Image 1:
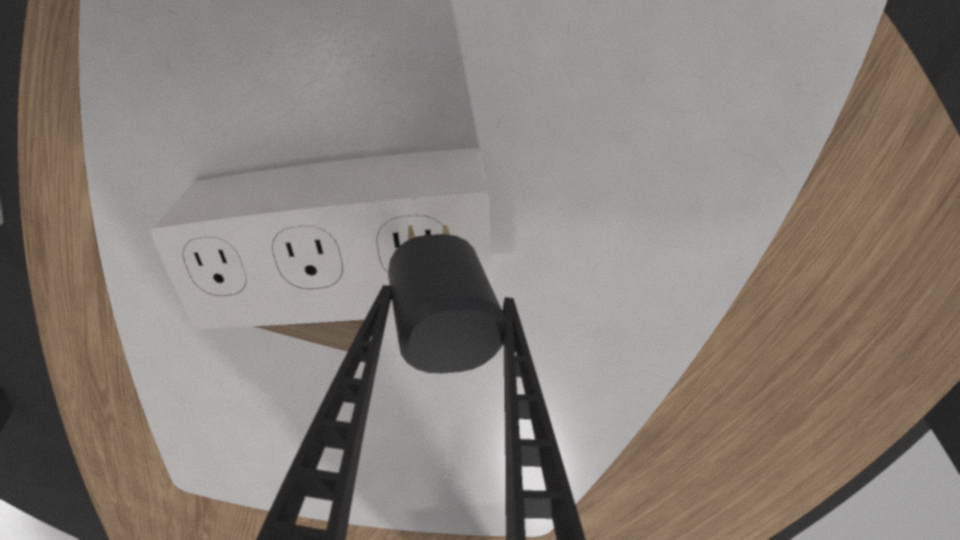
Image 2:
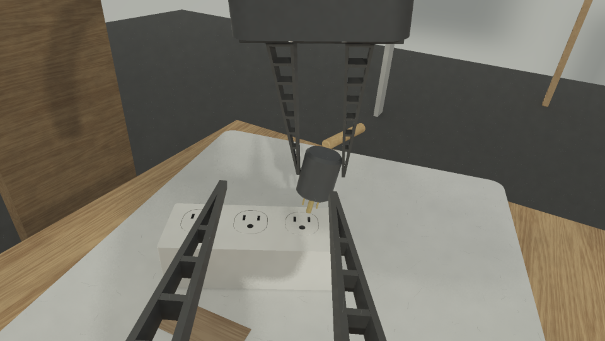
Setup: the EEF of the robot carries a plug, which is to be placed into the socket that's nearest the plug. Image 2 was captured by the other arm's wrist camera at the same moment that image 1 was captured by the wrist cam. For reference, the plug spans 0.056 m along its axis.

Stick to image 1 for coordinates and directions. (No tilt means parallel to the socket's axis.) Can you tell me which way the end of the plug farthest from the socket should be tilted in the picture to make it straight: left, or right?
Left
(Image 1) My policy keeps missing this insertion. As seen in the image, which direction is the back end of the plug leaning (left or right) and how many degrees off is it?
Right, 9 degrees
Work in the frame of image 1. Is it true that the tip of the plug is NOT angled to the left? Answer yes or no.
no
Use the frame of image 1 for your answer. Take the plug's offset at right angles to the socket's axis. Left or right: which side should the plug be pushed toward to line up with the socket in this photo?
left
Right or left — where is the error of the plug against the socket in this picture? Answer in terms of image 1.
Right
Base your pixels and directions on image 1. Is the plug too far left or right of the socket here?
right
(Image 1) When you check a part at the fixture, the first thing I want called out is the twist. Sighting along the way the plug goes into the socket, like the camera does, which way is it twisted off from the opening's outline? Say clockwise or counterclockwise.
clockwise
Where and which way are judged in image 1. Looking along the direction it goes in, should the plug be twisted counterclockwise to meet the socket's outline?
Yes.
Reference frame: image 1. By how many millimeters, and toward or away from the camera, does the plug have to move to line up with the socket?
9 mm away from the camera.
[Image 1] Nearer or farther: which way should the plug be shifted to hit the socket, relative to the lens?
Farther
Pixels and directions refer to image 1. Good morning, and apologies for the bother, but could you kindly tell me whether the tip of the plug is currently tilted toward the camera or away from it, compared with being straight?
Away
